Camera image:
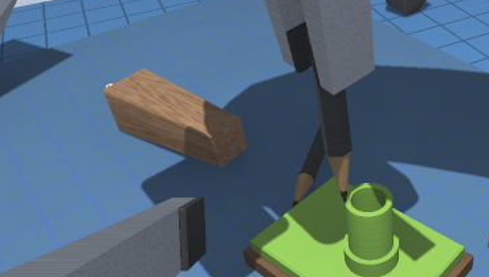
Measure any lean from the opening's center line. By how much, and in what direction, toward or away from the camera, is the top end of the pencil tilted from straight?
5° away from the camera

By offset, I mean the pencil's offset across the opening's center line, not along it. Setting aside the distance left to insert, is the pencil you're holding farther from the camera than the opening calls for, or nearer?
Nearer

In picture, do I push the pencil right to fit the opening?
Yes

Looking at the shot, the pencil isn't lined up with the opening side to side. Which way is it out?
Left

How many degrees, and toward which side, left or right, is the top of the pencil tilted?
2 degrees, left

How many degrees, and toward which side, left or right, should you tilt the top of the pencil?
2 degrees, right

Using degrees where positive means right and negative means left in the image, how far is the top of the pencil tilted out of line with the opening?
-2°
